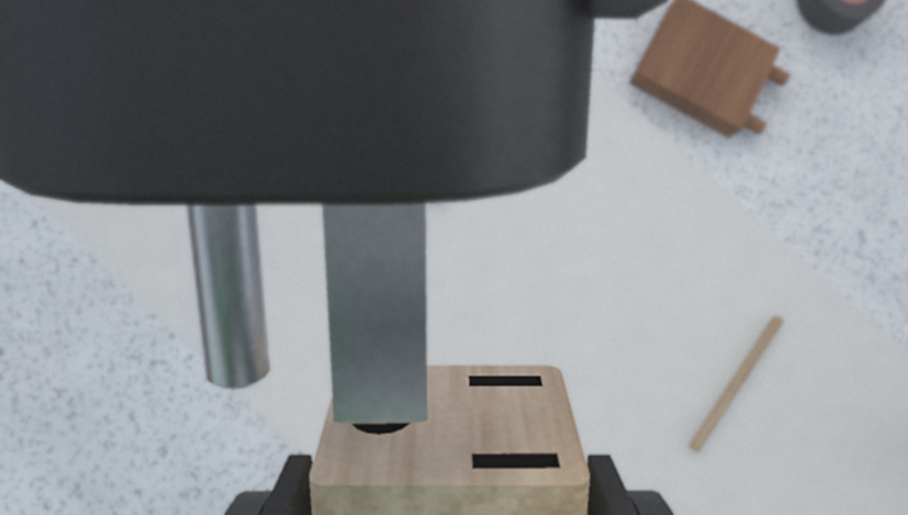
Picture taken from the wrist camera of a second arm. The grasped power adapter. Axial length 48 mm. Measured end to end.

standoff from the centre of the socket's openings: 7.2 mm

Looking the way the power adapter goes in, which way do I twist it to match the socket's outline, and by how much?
Clockwise, 1.8°
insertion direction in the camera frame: [-0.01, 0.94, 0.34]
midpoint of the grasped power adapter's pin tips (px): (317,376)

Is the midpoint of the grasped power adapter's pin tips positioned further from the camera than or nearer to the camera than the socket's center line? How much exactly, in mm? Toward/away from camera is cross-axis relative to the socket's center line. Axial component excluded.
4.9 mm nearer

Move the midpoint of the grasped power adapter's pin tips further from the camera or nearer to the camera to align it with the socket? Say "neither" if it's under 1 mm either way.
further
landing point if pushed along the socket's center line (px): (322,457)
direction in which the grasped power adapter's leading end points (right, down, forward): [-0.01, 0.94, 0.34]
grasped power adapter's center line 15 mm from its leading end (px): (306,183)
